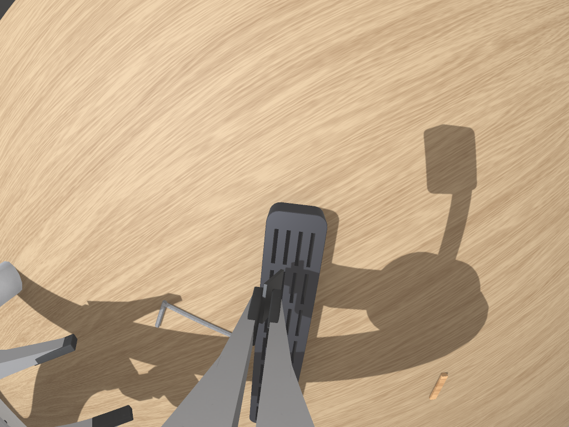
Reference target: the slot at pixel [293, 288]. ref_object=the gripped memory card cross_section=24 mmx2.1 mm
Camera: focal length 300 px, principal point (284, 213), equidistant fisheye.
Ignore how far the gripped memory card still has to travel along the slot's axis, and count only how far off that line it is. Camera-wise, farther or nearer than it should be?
Nearer
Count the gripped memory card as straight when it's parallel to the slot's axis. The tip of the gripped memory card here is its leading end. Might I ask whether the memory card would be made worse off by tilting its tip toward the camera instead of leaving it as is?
No
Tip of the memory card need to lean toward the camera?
Yes
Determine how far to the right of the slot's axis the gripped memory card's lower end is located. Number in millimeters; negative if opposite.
-8.8
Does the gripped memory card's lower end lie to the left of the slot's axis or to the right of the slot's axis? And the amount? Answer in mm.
Left, 8.8 mm
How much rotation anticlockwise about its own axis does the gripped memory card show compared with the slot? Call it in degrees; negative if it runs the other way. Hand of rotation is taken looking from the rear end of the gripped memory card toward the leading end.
0
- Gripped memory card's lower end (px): (280, 286)
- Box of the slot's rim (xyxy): [289, 272, 297, 303]
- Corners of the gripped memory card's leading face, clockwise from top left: (281, 268), (284, 269), (279, 304), (276, 303)
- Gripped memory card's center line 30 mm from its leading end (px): (264, 303)
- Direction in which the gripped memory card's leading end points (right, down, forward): [0.28, -0.07, 0.96]
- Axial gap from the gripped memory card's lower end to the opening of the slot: 15.7 mm
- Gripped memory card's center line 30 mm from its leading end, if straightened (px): (277, 313)
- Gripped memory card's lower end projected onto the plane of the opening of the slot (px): (281, 275)
